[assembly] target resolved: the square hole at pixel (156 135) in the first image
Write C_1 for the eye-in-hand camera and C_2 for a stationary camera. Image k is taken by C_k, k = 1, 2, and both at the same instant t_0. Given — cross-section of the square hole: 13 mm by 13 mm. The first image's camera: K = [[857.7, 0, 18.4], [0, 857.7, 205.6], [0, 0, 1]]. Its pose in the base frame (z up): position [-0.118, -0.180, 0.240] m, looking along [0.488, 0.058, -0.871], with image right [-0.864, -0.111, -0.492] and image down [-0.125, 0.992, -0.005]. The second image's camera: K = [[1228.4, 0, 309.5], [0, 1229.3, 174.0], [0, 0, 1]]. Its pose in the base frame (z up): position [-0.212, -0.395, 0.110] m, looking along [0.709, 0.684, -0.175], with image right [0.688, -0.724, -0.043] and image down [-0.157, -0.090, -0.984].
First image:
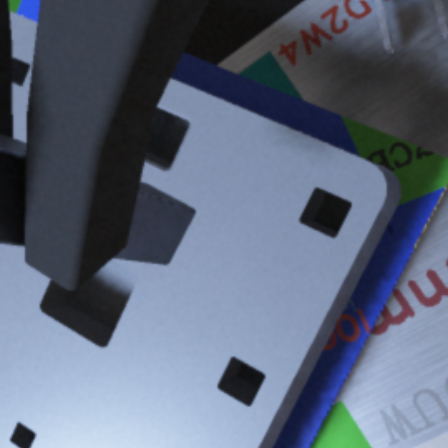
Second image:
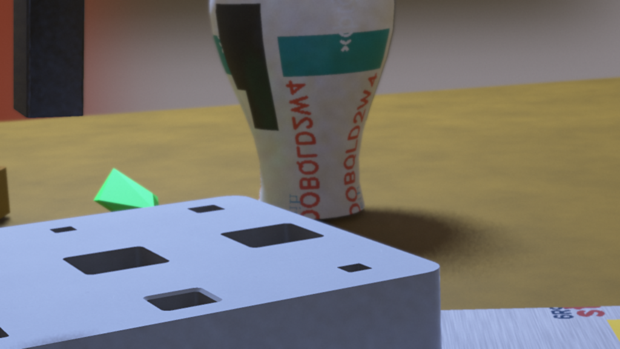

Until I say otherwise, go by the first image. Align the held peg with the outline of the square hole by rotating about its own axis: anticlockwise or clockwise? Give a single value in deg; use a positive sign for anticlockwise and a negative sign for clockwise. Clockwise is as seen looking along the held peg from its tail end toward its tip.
1.3
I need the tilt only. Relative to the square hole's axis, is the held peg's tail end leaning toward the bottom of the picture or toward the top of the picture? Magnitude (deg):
5.7° up
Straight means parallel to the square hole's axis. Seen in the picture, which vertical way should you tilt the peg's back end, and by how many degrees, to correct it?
Down, 5.7°
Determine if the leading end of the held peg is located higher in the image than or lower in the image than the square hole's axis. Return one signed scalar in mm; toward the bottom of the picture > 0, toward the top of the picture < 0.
19.4
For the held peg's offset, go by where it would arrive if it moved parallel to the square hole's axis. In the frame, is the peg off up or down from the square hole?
down
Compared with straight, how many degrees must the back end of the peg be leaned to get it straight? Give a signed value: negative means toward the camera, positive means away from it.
-1.8°
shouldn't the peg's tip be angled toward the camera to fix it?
no
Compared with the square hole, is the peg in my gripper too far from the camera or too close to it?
It's too close to the camera.
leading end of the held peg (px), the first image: (155, 223)
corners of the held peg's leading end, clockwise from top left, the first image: (144, 181), (197, 210), (167, 267), (116, 237)
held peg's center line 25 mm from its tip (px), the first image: (102, 211)
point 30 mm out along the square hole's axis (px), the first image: (109, 125)
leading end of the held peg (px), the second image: (48, 112)
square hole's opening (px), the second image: (182, 298)
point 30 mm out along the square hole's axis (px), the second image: (174, 166)
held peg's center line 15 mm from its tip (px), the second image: (48, 43)
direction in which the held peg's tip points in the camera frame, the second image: [-0.05, 0.97, 0.22]
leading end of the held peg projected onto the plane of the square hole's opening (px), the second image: (63, 303)
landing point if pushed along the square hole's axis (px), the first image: (219, 221)
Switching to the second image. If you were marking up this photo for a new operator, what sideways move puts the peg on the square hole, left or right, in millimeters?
Right, 26.3 mm
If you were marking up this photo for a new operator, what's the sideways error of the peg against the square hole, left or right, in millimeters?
Left, 26.3 mm
